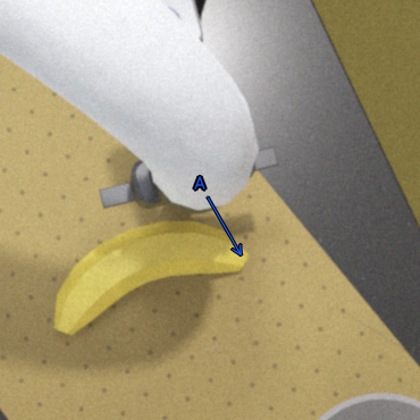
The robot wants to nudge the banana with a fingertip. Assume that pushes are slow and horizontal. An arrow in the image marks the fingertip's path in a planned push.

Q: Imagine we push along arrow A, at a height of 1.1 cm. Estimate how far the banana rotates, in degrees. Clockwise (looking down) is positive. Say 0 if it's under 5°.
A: 14
